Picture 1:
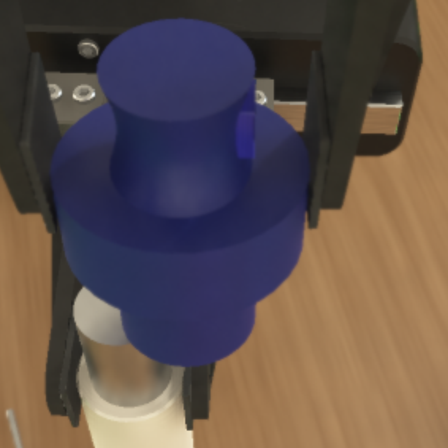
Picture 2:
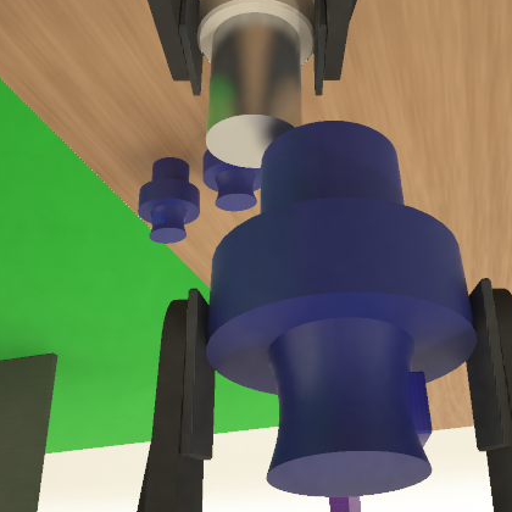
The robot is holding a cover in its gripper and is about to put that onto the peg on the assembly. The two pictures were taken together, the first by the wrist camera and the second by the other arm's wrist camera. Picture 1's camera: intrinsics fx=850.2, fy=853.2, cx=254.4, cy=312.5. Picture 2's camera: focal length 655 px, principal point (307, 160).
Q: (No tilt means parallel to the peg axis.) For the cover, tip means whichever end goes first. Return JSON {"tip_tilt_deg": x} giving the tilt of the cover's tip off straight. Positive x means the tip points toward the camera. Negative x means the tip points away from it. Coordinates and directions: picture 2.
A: {"tip_tilt_deg": -6}

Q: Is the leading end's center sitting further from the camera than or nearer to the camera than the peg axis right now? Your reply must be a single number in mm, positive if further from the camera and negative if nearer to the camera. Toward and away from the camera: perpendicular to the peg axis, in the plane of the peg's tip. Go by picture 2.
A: 3.3

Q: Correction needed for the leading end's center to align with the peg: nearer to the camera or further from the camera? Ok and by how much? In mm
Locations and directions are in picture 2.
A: 3.3 mm nearer
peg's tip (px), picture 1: (119, 307)
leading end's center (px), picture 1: (188, 314)
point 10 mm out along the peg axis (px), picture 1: (113, 274)
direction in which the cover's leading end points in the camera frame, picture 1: [-0.03, 0.66, 0.75]
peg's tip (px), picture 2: (254, 142)
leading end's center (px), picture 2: (329, 164)
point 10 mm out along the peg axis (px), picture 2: (253, 191)
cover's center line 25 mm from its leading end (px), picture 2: (337, 290)
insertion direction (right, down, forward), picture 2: [-0.02, -0.85, 0.53]
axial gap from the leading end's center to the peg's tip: 2.7 mm
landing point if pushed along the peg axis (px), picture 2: (328, 152)
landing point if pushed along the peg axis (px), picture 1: (189, 322)
